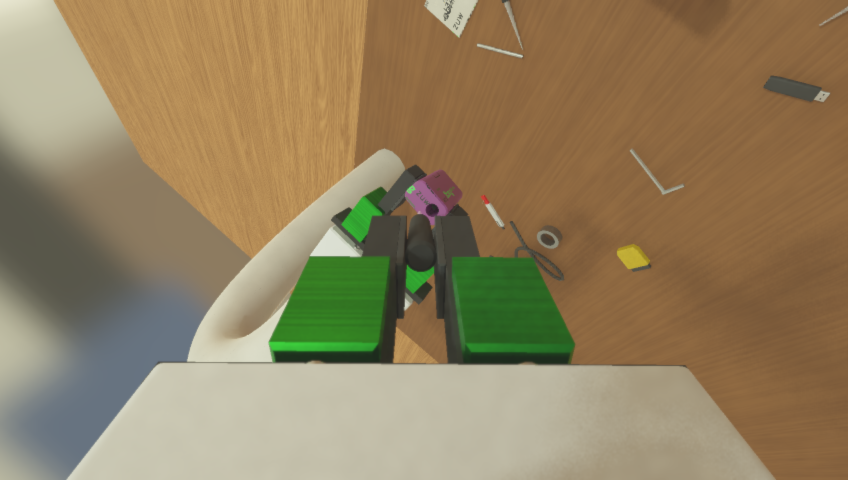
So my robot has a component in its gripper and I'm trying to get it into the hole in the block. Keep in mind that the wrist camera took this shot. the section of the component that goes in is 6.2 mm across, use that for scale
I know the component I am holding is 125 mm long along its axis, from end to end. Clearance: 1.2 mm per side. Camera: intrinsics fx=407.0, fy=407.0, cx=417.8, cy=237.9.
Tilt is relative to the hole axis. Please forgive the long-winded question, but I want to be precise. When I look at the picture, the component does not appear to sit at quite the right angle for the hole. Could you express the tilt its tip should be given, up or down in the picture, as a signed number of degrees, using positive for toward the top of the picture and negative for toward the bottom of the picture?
+7°

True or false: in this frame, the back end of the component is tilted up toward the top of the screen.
True

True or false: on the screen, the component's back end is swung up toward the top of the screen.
True

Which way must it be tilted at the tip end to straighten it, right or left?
right

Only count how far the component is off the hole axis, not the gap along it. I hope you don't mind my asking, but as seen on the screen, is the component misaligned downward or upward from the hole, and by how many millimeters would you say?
Upward, 3.1 mm

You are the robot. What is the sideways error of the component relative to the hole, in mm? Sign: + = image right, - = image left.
-2.7 mm
